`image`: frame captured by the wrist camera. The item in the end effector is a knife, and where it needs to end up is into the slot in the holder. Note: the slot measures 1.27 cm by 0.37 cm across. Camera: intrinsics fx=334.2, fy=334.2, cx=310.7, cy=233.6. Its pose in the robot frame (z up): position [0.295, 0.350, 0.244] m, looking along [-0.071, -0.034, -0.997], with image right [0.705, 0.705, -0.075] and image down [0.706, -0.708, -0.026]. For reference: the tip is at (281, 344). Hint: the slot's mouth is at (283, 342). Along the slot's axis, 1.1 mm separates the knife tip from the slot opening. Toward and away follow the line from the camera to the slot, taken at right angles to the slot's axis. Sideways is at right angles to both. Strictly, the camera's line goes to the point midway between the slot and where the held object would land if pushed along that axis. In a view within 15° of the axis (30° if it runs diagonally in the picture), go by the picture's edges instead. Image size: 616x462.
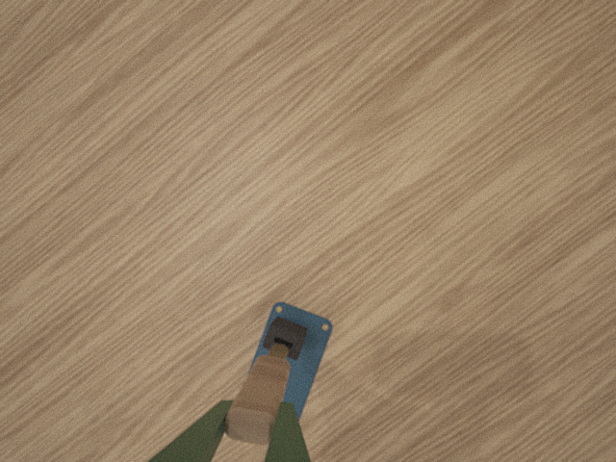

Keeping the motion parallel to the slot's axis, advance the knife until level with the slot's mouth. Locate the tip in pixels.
(281, 344)
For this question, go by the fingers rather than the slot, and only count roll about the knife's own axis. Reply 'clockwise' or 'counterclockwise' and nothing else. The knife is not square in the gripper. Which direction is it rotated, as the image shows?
clockwise
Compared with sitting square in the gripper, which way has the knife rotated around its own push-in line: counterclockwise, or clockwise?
It has rotated clockwise, by 9 degrees.
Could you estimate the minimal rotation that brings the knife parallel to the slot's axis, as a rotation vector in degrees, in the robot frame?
[1, -2, 0]
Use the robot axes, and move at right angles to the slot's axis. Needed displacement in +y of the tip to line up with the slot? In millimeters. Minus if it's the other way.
1.7
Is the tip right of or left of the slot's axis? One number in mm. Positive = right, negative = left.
-0.6
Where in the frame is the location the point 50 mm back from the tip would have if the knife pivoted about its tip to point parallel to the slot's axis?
(264, 375)
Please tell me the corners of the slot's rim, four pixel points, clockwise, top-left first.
(275, 336), (293, 343), (291, 348), (273, 341)
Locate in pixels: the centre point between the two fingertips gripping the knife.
(257, 405)
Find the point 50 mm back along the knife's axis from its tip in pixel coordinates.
(268, 377)
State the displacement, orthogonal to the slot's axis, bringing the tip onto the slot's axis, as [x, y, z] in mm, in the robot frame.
[0.1, 1.7, 0.0]
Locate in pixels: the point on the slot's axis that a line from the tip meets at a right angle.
(283, 343)
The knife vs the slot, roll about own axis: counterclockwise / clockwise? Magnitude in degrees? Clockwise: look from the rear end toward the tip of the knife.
counterclockwise, 9°
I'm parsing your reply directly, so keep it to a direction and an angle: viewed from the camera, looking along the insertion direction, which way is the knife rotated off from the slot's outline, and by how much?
counterclockwise 9°
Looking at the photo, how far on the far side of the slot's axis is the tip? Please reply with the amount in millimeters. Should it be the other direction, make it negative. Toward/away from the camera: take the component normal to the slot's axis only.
1.6
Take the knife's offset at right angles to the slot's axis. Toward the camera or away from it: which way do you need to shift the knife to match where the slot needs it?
Toward
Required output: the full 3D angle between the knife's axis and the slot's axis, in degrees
3°
